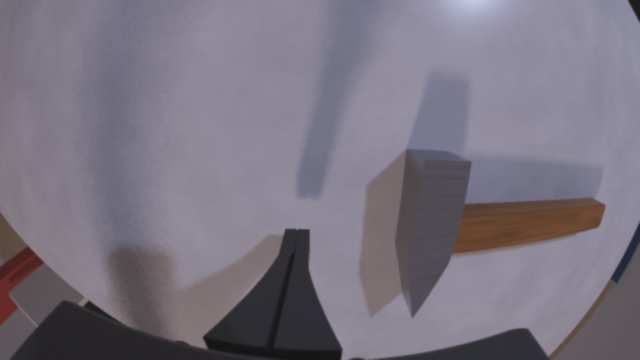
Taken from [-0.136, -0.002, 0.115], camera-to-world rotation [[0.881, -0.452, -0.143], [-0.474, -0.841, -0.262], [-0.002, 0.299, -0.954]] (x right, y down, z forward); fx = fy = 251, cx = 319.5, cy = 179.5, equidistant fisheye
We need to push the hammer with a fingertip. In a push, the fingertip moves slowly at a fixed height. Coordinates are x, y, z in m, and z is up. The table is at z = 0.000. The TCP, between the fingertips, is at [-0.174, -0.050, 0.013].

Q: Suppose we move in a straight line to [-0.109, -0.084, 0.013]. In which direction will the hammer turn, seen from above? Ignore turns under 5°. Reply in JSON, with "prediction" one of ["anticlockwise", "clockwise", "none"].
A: {"prediction": "none"}

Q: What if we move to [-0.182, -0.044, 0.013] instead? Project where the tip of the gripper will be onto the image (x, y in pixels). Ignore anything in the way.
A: [276, 233]

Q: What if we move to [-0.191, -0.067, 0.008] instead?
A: [286, 269]
